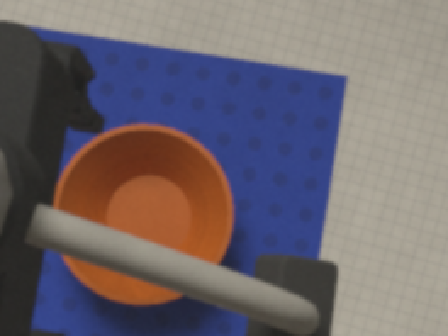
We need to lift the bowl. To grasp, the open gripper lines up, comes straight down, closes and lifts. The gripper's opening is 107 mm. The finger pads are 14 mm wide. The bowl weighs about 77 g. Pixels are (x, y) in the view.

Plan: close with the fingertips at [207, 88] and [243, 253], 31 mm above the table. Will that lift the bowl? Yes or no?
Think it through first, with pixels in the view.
Way in: clear.
The fingers overlap it by 7 mm from their tips.
They only catch its edge, so the first finger pushes it aside.
Answer: No
